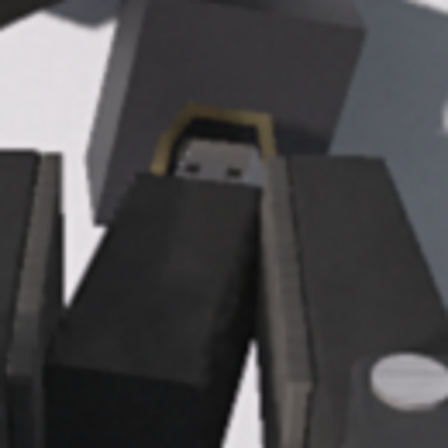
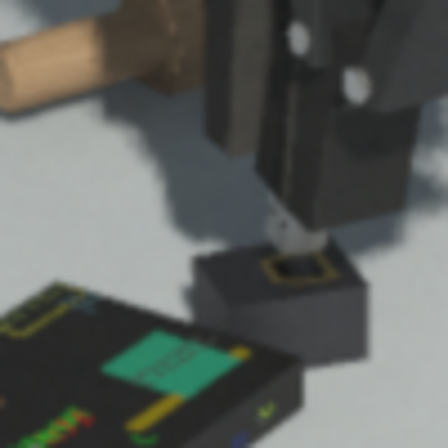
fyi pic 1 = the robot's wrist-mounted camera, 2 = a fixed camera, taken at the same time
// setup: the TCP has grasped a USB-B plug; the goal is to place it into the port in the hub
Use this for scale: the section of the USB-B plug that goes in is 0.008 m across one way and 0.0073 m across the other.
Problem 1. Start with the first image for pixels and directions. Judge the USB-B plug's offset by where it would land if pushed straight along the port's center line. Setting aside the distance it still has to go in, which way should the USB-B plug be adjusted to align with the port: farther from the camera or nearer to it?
Farther
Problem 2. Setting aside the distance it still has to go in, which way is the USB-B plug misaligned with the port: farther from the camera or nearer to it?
Nearer
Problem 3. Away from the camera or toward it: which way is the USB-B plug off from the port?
toward
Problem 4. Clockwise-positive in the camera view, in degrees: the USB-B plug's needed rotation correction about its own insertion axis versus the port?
12°
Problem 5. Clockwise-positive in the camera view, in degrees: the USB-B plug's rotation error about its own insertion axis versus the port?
-12°
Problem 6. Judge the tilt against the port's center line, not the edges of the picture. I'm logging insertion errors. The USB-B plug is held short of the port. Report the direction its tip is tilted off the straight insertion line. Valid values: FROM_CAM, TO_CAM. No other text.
FROM_CAM
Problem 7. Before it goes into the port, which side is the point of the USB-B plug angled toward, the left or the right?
It's angled toward the right.
